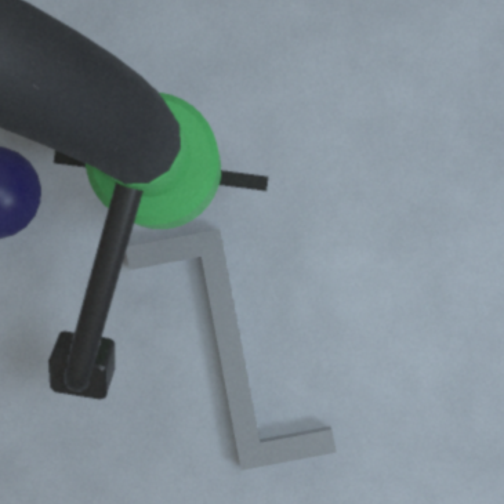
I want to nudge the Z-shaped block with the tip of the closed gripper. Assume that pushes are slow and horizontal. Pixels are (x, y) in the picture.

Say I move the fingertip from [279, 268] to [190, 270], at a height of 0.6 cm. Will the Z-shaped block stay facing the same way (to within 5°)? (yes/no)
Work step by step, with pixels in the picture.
In the picture, it goes mostly left.
The center of mass is at [230, 348].
The push's line passes above the center of mass.
Pushing left, above the center of mass, turns it counterclockwise.
Answer: no
